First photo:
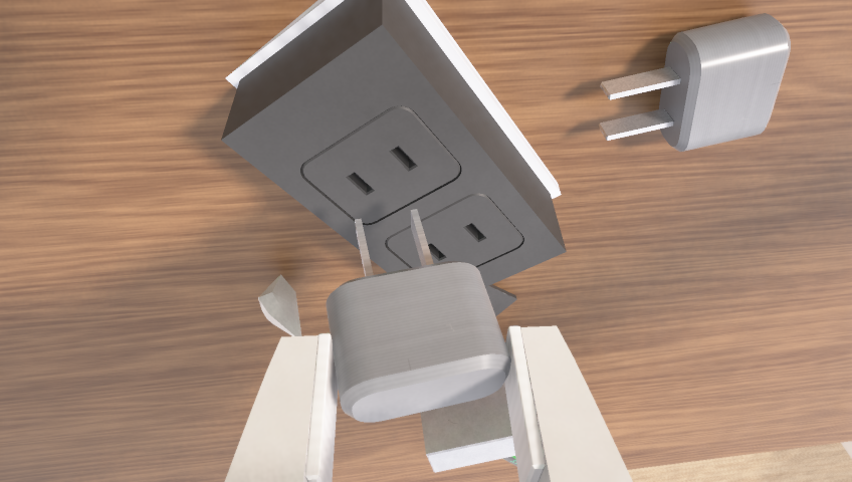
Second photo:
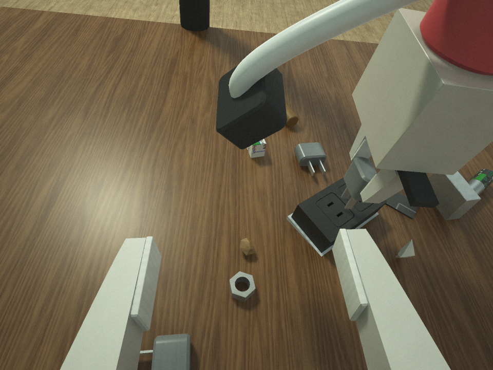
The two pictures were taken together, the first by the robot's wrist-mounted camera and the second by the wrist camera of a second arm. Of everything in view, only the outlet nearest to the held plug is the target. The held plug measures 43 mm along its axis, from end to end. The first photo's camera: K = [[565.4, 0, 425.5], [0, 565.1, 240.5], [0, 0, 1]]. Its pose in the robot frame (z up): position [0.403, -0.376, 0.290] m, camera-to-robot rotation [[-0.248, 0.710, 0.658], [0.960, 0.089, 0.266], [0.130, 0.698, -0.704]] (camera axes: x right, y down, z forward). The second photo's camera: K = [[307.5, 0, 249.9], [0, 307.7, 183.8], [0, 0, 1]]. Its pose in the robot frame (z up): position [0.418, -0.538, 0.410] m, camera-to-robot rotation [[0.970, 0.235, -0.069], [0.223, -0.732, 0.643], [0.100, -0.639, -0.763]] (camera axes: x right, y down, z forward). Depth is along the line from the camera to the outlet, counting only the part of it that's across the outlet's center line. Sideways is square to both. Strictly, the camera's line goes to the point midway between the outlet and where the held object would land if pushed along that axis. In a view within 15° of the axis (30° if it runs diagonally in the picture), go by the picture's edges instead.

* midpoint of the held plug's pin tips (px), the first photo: (386, 222)
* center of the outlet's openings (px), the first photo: (381, 171)
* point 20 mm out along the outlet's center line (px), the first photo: (380, 235)
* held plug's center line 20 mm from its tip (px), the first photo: (404, 293)
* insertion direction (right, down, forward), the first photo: [-0.05, -0.74, 0.67]
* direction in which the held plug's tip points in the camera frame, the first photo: [-0.23, -0.76, 0.61]
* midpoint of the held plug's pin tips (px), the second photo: (345, 203)
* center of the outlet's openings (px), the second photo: (335, 209)
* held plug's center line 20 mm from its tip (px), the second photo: (355, 187)
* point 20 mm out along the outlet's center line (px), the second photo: (343, 197)
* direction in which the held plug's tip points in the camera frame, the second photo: [-0.21, 0.70, 0.68]
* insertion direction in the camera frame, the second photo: [-0.16, 0.57, 0.81]
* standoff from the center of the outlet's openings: 0.010 m
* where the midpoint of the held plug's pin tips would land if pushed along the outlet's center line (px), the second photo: (341, 208)
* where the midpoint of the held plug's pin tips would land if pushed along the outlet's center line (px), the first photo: (386, 190)

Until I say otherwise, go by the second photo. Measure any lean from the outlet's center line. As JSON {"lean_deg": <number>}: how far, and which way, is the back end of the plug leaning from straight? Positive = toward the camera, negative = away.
{"lean_deg": -10}

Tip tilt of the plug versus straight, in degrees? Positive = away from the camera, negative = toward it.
-10°

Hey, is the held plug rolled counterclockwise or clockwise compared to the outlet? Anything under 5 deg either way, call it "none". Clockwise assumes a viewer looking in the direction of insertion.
clockwise

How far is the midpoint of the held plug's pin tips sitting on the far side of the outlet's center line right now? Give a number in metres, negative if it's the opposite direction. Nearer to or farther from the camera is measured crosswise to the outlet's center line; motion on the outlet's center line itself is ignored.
0.005

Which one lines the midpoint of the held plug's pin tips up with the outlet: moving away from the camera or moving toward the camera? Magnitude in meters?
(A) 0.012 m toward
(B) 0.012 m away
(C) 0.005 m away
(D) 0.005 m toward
D

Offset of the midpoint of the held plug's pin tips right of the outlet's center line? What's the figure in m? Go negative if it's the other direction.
0.004

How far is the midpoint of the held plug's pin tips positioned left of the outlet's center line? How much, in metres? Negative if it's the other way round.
-0.004
